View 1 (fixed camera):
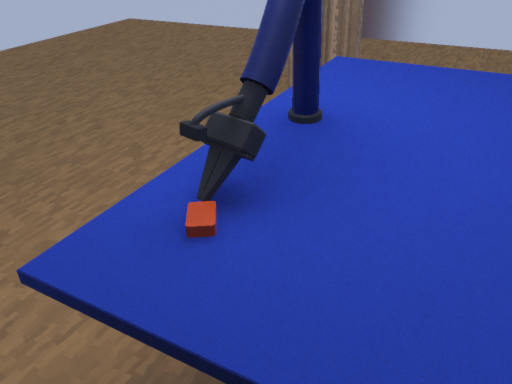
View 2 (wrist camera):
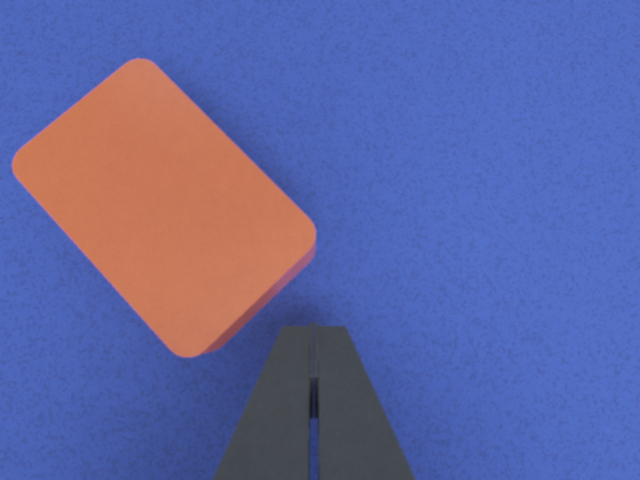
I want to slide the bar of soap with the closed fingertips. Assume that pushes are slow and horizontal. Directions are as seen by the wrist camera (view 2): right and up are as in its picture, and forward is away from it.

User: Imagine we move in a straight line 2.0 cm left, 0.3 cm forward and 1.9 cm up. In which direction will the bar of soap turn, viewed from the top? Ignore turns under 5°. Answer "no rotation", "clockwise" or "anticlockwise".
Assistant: no rotation

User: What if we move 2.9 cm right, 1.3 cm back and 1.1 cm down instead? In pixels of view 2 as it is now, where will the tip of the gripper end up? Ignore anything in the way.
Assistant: (428, 399)
